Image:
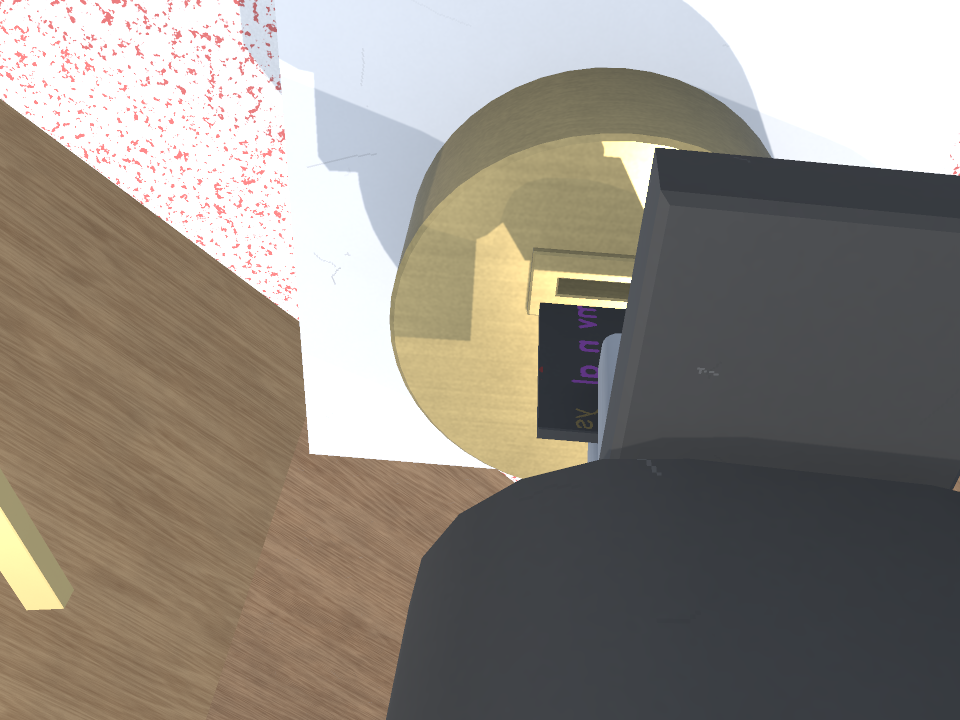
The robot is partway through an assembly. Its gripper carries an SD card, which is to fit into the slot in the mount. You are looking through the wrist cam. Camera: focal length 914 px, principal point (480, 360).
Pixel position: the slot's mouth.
(630, 292)
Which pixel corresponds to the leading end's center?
(611, 312)
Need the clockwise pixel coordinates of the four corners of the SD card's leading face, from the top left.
(539, 301), (684, 313), (682, 323), (538, 312)
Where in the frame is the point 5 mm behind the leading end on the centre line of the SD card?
(613, 329)
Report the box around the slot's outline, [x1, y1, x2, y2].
[557, 279, 705, 306]
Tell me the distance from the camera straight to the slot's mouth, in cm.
16.0 cm
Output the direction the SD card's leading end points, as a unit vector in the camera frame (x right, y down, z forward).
[0.06, -0.60, 0.80]
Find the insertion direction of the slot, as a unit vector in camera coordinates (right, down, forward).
[0.06, -0.60, 0.80]
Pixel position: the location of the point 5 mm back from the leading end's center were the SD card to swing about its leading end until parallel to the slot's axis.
(613, 329)
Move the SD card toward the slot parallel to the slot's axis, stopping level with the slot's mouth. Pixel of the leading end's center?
(609, 290)
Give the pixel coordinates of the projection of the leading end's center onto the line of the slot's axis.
(633, 315)
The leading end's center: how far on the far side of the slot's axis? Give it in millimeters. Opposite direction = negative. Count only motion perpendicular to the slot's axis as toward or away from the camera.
-1.0
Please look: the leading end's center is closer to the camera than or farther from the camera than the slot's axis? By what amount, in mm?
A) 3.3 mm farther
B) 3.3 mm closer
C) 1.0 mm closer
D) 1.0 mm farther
C
